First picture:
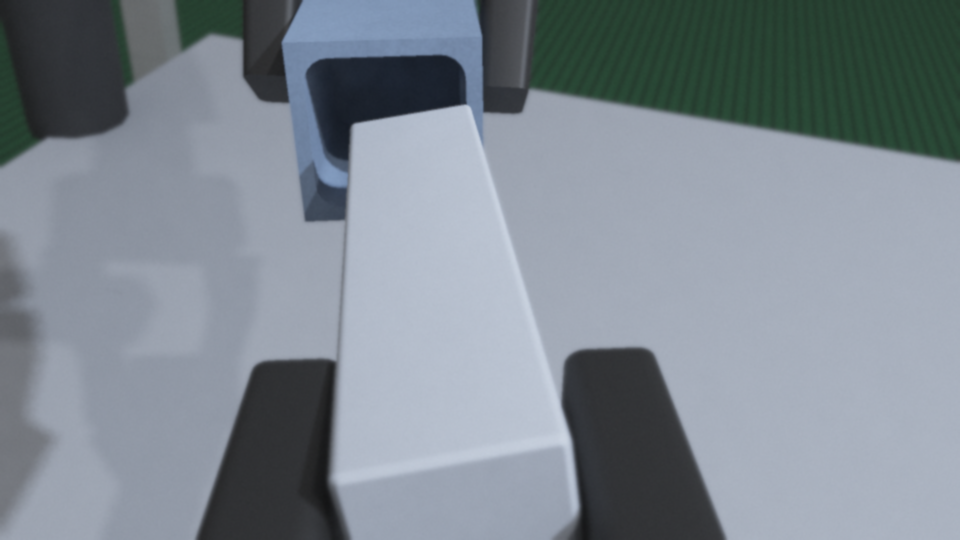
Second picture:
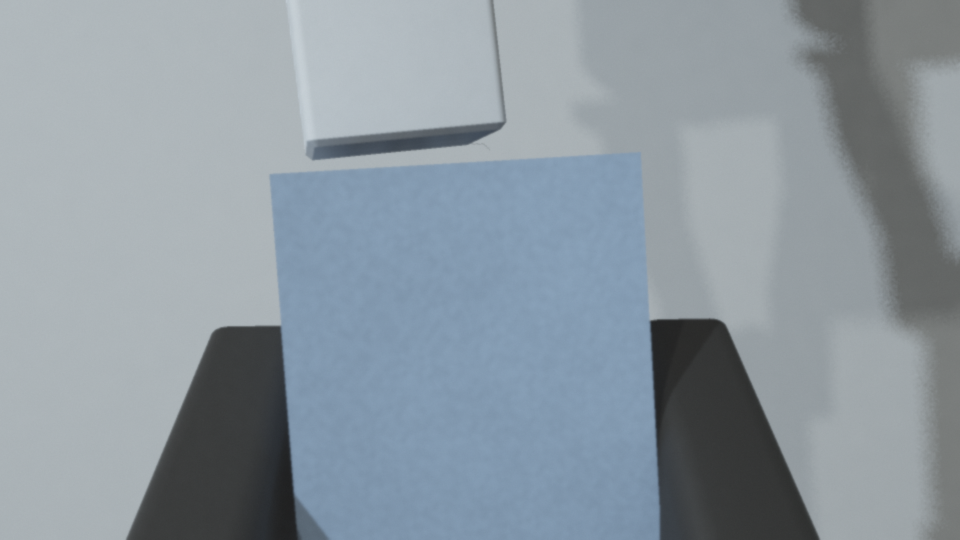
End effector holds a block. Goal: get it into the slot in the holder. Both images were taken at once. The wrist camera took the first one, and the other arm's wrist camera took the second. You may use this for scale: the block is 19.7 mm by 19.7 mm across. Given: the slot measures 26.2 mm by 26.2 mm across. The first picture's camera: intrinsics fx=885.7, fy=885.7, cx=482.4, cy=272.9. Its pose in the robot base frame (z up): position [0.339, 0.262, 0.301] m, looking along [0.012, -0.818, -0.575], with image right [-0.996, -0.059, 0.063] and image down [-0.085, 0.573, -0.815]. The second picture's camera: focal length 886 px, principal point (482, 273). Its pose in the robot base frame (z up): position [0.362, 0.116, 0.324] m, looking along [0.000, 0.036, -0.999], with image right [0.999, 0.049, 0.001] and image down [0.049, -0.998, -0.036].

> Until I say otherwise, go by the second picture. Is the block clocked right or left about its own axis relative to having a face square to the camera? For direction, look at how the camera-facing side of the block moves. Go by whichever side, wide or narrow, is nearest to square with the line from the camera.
Right
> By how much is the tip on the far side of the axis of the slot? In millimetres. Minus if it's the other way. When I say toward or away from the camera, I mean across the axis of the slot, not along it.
5.0
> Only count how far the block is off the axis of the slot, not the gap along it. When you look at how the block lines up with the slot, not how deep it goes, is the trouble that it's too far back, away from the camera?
Yes
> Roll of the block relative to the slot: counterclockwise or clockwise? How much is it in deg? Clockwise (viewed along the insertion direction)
Counterclockwise, 7°
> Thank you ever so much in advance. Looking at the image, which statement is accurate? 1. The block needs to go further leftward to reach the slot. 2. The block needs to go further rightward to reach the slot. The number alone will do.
2
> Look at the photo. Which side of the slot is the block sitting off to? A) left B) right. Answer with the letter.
A
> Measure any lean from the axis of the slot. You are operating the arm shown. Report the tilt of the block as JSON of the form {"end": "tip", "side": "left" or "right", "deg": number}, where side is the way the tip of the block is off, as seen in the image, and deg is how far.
{"end": "tip", "side": "right", "deg": 3}
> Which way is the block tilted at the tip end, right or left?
Right
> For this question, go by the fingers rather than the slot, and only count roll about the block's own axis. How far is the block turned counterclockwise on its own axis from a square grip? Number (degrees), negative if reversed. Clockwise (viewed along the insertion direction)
7
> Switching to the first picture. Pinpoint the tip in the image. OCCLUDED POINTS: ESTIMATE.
(420, 169)
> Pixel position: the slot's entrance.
(389, 133)
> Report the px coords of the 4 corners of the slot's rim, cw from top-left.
(300, 58), (465, 53), (469, 202), (318, 207)
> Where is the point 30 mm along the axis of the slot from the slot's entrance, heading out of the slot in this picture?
(382, 212)
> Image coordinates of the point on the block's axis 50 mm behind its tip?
(440, 330)
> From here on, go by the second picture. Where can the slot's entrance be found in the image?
(450, 173)
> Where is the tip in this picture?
(399, 146)
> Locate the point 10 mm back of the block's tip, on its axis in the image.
(388, 51)
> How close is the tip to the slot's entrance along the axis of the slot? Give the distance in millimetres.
3.5 mm
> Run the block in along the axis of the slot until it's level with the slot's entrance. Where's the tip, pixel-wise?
(401, 178)
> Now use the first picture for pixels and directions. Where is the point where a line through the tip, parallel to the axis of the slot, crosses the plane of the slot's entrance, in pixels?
(420, 160)
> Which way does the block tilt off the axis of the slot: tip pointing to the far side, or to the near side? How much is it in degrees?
Far side, 1°
